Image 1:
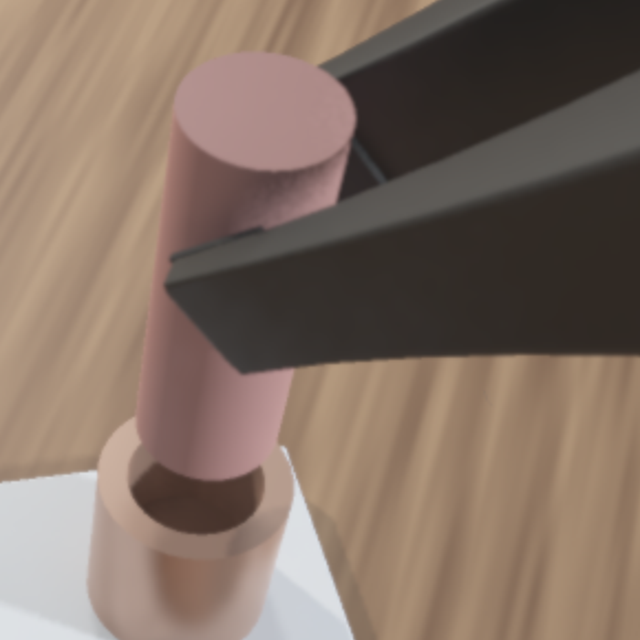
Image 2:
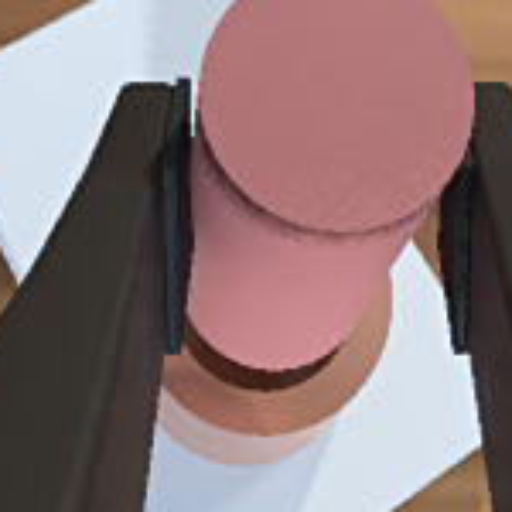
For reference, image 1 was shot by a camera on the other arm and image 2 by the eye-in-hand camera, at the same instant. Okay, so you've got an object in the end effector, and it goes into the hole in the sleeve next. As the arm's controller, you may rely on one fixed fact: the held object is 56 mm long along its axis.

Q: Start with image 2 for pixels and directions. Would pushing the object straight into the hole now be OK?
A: Yes. It's lined up and straight, so push it straight in.
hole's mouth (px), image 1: (196, 478)
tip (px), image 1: (206, 423)
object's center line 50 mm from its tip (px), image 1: (257, 148)
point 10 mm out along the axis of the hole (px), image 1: (204, 436)
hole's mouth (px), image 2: (263, 291)
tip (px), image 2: (274, 265)
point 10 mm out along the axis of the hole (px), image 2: (271, 271)
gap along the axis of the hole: 12.9 mm
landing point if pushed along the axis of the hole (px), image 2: (264, 291)
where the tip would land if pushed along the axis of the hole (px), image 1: (196, 478)
